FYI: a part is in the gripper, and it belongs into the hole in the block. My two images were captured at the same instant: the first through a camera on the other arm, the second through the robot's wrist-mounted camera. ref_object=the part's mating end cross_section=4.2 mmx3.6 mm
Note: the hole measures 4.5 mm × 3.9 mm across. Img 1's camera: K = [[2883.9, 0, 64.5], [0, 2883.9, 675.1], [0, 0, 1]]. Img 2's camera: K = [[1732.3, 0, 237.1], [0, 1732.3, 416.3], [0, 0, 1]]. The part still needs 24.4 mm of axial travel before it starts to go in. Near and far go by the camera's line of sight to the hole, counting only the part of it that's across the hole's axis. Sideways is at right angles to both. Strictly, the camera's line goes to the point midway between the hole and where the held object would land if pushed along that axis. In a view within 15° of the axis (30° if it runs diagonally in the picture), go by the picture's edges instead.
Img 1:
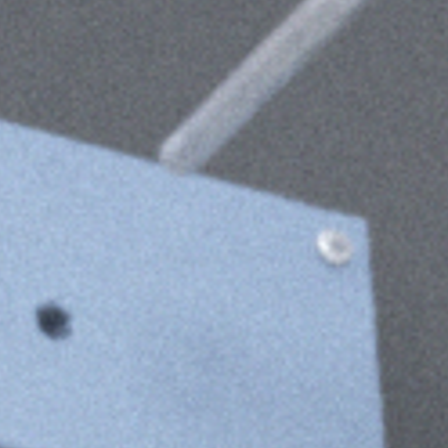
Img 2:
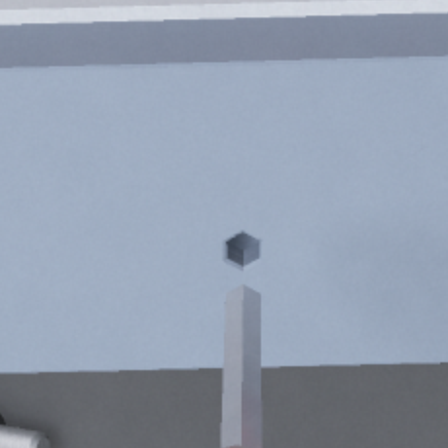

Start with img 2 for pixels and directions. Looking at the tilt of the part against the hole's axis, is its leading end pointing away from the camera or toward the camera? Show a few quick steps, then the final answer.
If it were straight, the part would be seen about 27° from end-on
It's seen about 25° from end-on
Its back end leans 27 - 25 = 2° toward the camera, so its leading end points away from the camera
Answer: away

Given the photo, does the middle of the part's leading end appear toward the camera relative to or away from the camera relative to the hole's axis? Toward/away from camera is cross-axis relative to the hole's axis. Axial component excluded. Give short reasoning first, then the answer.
Img 2: leading end at [243, 301], hole at [243, 251]
Img 1: leading end at [175, 162], hole at [56, 321]
Let g be the gap along the axis, d the offset away from img 2's camera, and s the offset to the right in img 2
s ≈ 0.0 mm
In img 2 it looks 5.2 mm out along the axis: 0.43 g + 0.9 d = 5.2
In img 1 it looks 19.1 mm out along the axis: 0.65 g - 0.58 d + 0.5 s = 19.1
Solving: g = 24.2 mm, d = -5.8 mm
Answer: toward
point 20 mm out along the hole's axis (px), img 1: [154, 233]
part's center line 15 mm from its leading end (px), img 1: [256, 81]
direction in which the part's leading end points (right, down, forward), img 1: [-0.48, 0.37, 0.80]
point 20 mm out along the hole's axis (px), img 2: [243, 330]
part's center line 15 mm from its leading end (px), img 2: [242, 367]
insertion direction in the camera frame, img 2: [0.00, -0.51, 0.86]
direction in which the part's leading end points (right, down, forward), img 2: [0.01, -0.48, 0.88]
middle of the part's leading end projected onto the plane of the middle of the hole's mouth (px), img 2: [242, 206]
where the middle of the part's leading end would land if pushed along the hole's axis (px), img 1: [56, 273]

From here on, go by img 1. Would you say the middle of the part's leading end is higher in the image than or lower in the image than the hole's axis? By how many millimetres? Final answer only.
3.7 mm higher

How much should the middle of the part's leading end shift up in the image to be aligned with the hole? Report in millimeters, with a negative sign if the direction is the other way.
-3.7
